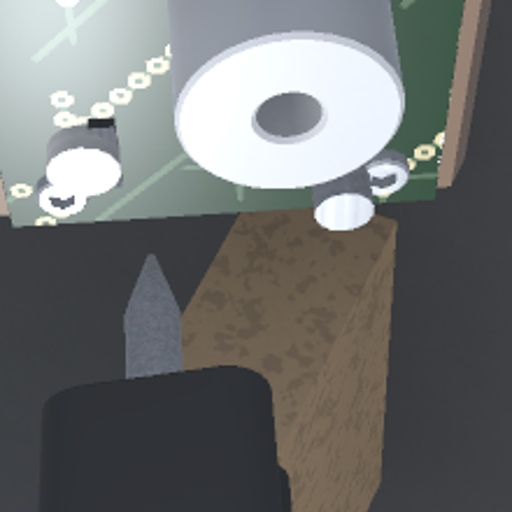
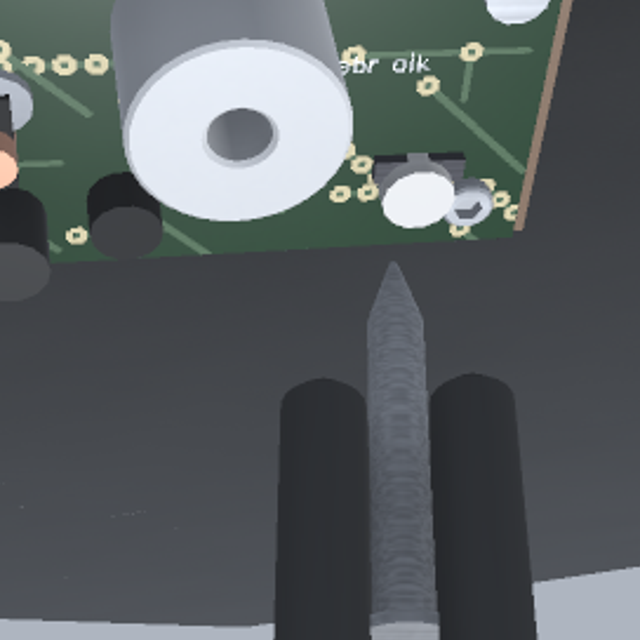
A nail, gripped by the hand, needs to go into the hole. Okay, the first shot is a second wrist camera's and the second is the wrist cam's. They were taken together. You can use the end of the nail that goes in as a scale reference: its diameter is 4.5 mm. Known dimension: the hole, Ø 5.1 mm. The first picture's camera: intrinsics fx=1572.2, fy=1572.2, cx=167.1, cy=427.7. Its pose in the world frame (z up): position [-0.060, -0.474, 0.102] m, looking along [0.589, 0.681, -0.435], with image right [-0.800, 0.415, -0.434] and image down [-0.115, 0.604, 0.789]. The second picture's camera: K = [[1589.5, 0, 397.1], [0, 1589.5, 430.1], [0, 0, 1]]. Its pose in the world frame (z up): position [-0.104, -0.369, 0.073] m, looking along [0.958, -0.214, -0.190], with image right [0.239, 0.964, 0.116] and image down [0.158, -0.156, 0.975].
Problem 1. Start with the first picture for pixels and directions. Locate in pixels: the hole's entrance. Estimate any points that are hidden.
(289, 118)

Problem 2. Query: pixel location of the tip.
(151, 256)

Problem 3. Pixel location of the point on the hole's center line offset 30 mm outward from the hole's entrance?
(325, 461)

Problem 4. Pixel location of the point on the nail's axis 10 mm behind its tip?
(153, 346)

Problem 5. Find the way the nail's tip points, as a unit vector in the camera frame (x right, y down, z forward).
[-0.02, -0.77, 0.64]

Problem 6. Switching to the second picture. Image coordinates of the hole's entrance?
(240, 138)

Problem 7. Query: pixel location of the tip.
(393, 264)

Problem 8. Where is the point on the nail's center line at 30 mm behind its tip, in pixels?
(402, 565)

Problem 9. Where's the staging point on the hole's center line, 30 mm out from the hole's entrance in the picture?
(298, 439)

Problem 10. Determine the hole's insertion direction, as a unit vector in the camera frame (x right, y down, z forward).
[-0.19, -0.76, 0.62]

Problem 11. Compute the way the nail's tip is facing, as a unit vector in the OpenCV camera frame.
[-0.02, -0.77, 0.64]

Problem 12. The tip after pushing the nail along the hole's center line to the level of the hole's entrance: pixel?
(387, 240)

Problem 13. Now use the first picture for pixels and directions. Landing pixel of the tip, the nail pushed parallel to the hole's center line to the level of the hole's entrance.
(150, 228)

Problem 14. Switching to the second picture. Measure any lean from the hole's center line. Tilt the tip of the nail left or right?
Left

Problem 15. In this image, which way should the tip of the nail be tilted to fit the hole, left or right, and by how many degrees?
Left, 9.2 degrees

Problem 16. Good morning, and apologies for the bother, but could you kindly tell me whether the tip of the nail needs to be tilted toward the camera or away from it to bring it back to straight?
Toward

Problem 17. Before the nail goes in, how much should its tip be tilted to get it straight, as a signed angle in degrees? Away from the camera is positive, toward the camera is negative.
-1.7°

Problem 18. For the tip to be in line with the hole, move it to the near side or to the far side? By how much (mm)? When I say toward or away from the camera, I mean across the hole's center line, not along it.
Near side, 14.1 mm

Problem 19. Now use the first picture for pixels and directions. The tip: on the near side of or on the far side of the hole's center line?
Far side

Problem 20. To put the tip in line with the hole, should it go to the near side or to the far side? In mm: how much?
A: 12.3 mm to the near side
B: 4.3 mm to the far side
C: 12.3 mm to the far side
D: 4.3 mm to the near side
A
